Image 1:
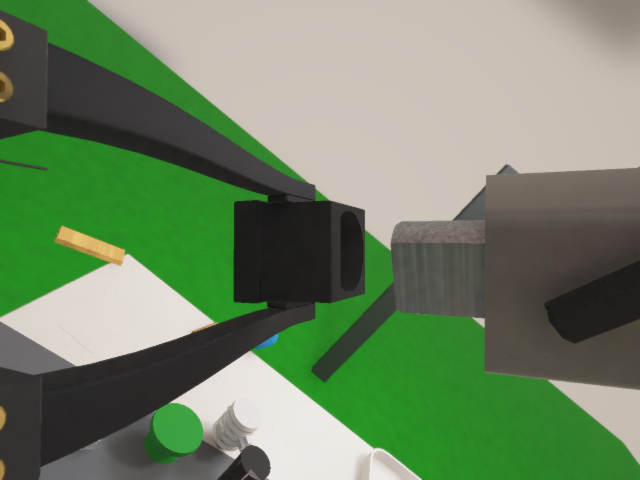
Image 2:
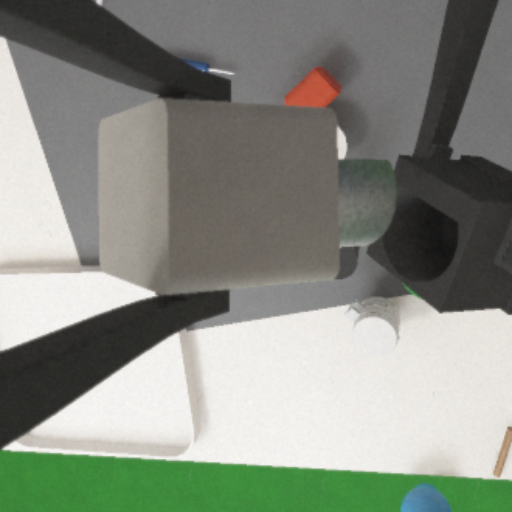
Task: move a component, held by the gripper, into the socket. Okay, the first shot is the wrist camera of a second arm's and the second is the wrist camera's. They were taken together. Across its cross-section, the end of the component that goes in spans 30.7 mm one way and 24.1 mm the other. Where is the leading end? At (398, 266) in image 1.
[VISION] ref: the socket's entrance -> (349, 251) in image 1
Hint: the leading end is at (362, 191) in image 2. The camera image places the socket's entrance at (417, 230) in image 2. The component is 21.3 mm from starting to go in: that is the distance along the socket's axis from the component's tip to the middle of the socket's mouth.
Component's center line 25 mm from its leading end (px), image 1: (477, 268)
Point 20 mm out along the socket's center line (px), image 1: (401, 251)
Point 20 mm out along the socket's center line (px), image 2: (366, 229)
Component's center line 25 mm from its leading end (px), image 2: (288, 193)
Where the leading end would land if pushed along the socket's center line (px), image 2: (416, 194)
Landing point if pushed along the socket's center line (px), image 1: (340, 265)

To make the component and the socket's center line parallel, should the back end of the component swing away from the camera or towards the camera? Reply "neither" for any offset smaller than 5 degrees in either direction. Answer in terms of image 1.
neither

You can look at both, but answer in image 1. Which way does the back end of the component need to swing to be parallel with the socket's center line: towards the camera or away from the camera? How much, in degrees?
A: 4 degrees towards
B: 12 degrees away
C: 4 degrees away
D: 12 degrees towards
A

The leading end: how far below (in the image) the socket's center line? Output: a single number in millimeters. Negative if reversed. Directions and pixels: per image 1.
5

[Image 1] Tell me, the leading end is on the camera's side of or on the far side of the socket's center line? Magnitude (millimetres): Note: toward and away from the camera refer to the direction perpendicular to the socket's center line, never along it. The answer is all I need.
9 mm to the camera's side

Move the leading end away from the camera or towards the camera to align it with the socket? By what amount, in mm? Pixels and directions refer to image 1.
9 mm away

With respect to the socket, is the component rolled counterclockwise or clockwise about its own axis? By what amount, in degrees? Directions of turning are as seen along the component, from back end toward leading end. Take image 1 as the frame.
24 degrees counterclockwise

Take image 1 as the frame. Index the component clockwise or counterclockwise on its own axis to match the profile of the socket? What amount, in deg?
24 degrees clockwise

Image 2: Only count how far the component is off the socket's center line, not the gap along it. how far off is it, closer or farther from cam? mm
farther, 1 mm

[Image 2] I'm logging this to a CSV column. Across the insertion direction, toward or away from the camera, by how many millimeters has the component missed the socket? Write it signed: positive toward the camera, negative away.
-1

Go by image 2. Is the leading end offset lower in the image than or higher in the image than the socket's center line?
Higher

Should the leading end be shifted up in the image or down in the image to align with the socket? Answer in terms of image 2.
Down
